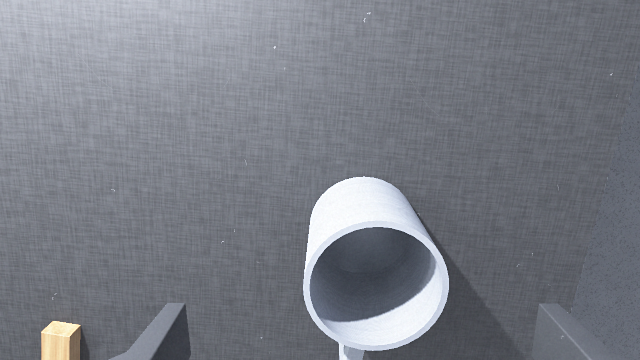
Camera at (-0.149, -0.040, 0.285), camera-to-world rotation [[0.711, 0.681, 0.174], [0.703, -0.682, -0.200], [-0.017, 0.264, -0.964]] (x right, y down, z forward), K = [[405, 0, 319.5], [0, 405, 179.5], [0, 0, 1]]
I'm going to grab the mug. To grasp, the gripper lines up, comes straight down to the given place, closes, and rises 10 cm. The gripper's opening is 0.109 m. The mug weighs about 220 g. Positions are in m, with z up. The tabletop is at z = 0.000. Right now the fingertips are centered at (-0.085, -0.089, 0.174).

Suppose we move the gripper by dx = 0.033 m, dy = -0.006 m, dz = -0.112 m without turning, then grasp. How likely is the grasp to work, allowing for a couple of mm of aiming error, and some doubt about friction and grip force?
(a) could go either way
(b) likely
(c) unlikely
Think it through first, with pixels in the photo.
Open fingertips: (285, 253) and (468, 253)
Their height above the table: 0.062 m
Way in: clear.
The fingers overlap it by 0.026 m from their tips.
Width at the pads: 0.078 m
Once gripped, the pads press on it about 5° from head-on.
Weight: about 220 g
Center of mass: (364, 256), 0.015 m horizontally from the middle of where it's gripped
The pads can hold that.
Answer: b
